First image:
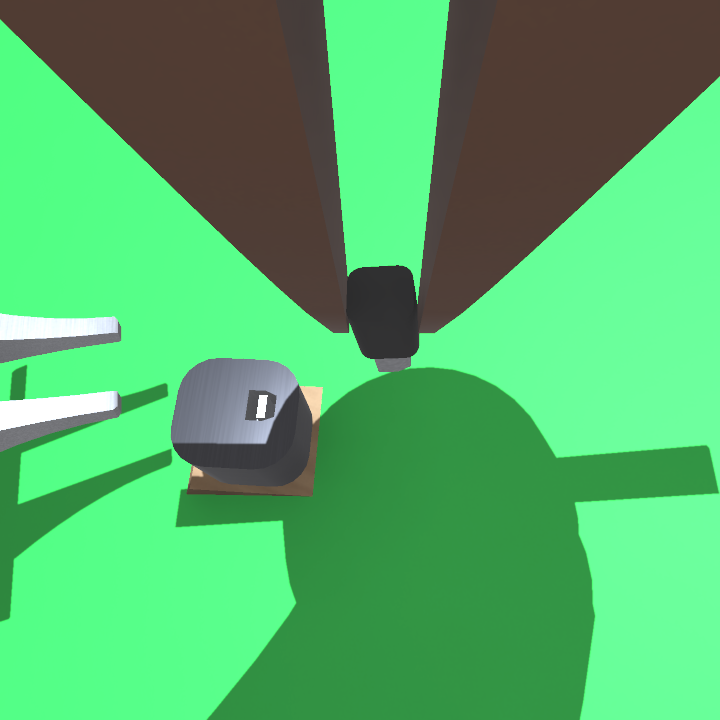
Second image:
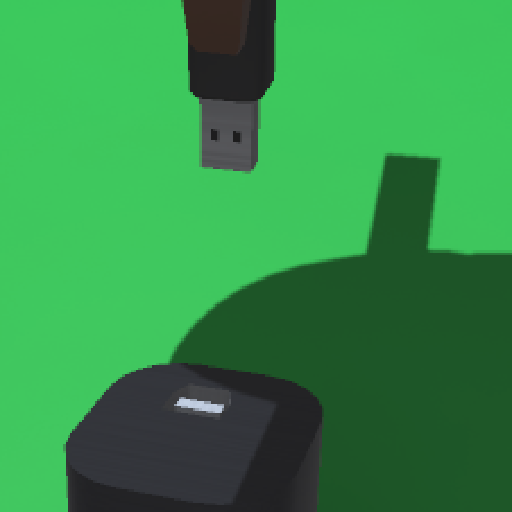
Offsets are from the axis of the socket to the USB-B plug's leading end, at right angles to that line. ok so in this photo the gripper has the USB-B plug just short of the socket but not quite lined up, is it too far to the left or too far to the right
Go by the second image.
too far to the right
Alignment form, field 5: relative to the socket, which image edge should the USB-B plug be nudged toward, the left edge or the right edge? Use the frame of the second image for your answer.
Left edge
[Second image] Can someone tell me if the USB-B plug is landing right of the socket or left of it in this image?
It's landing right of it.
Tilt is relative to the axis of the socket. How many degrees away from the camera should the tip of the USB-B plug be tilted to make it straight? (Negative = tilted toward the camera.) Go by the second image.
-6°
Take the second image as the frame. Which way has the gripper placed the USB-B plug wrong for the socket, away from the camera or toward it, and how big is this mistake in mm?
Away from the camera, 35.2 mm.
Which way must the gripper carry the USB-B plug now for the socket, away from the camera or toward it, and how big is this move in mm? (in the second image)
Toward the camera, 35.2 mm.
